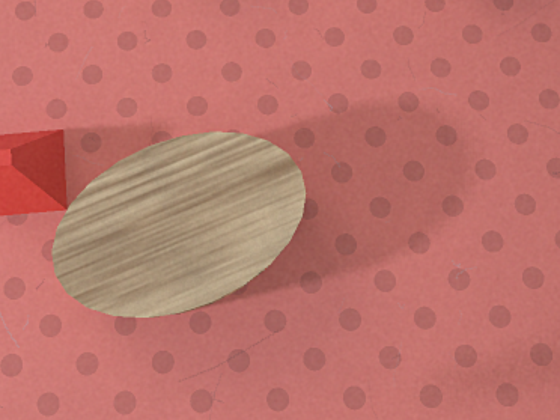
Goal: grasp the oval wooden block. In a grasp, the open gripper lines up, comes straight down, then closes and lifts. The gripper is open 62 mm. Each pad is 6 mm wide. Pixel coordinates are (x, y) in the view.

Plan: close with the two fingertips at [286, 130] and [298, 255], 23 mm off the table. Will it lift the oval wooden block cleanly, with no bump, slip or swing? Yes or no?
No
